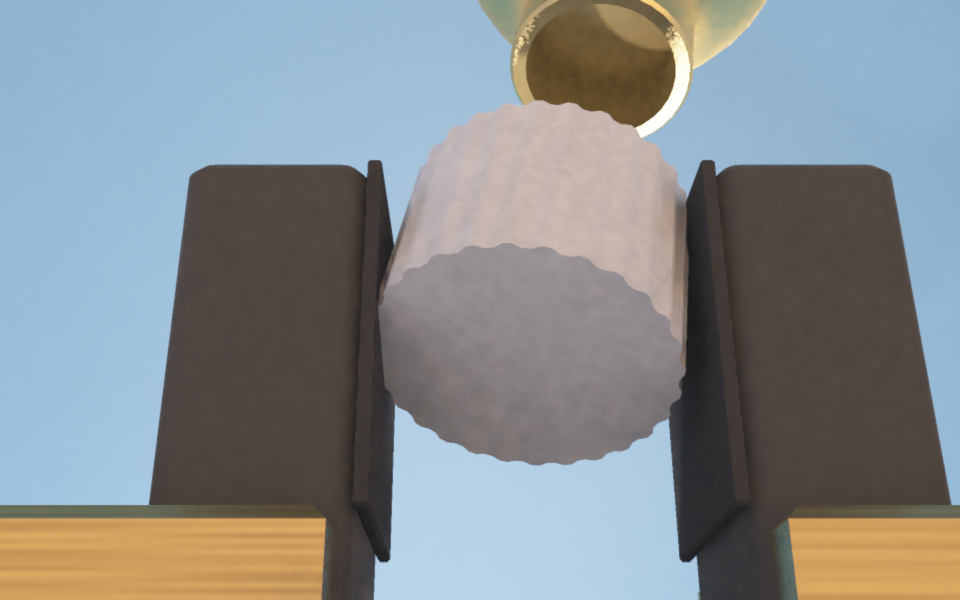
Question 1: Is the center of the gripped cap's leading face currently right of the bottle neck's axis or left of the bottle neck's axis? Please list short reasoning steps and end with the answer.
Leading end at (549,218), bottle neck at (600,72)
Gap along the axis ≈ 19.7 mm
Pushed straight on, it lands at (573,85)
Its miss has a component of 24.5 px left
Scale that way ≈ 10.87 px/mm
Offset = 24.5 / 10.87 = 2.3 mm
=> left
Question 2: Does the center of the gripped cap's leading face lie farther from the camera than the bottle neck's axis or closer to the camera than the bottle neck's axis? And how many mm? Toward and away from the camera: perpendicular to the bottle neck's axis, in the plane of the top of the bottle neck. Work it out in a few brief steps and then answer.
Leading end at (549,218), bottle neck at (600,72)
Gap along the axis ≈ 19.7 mm
Pushed straight on, it lands at (573,85)
Its miss has a component of 16.5 px farther from the camera
Scale that way ≈ 9.42 px/mm
Offset = 16.5 / 9.42 = 1.8 mm
=> farther, 1.8 mm
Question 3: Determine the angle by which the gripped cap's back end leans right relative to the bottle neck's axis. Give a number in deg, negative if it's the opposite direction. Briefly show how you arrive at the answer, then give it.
Leading end at (549,218)
10 mm back along its center line: (533,304)
If it were straight, that would be at (533,304)
The difference has a component of 0.0 px right
At about 13.69 px/mm, that's 0.0 / 13.69 = 0.0 mm
Its back end leans asin(0.0 / 10) = 0° that way
=> 0
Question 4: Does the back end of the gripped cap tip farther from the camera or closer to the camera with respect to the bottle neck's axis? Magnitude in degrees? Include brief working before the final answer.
Leading end at (549,218)
10 mm back along its center line: (533,304)
If it were straight, that would be at (533,304)
The difference has a component of 0.0 px farther from the camera
At about 9.83 px/mm, that's 0.0 / 9.83 = 0.0 mm
Its back end leans asin(0.0 / 10) = 0° that way
=> 0 degrees
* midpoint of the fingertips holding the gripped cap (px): (534,223)
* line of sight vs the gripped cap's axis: 39 degrees
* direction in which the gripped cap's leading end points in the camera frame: [0.16, -0.68, 0.71]
